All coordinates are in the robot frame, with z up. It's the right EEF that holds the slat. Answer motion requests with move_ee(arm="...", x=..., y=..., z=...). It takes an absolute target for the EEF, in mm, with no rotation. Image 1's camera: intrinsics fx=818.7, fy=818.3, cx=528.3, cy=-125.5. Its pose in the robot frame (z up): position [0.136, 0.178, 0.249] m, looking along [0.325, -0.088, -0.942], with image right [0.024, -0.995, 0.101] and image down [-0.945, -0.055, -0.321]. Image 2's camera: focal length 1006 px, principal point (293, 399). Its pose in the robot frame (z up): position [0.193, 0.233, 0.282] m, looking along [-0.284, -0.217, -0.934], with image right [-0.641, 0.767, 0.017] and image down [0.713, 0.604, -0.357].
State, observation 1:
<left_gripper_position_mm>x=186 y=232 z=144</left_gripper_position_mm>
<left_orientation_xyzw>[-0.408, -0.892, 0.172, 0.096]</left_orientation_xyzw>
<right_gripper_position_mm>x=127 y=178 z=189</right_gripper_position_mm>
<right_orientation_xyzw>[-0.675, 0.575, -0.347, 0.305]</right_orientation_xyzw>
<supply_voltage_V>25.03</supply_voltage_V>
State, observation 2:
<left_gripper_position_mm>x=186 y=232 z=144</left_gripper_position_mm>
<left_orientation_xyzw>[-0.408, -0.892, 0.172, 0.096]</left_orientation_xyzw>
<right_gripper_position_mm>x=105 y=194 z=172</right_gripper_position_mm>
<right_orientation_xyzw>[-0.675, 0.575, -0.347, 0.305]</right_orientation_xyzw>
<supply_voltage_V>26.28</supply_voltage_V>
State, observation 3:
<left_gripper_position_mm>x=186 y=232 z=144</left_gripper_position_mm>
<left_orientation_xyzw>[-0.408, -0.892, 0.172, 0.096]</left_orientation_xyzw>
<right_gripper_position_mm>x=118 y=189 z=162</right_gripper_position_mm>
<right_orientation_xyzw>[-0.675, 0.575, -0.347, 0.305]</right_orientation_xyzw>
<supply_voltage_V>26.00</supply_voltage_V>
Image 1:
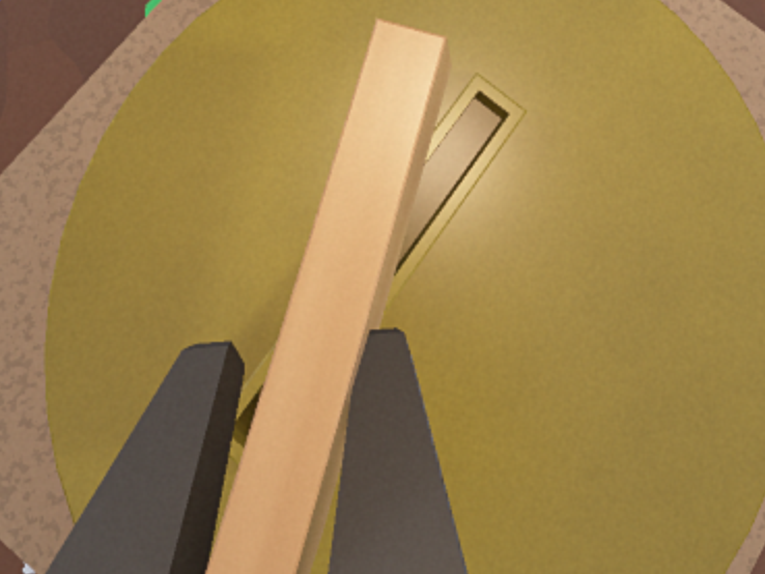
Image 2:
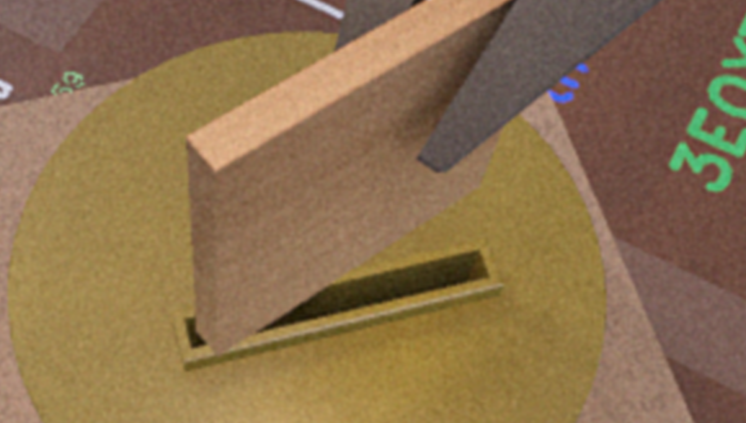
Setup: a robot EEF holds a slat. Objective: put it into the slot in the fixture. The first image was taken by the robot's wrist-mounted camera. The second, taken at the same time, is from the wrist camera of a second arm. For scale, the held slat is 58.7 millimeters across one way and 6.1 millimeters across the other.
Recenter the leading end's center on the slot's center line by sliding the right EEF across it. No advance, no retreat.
move_ee(arm="right", x=118, y=189, z=162)
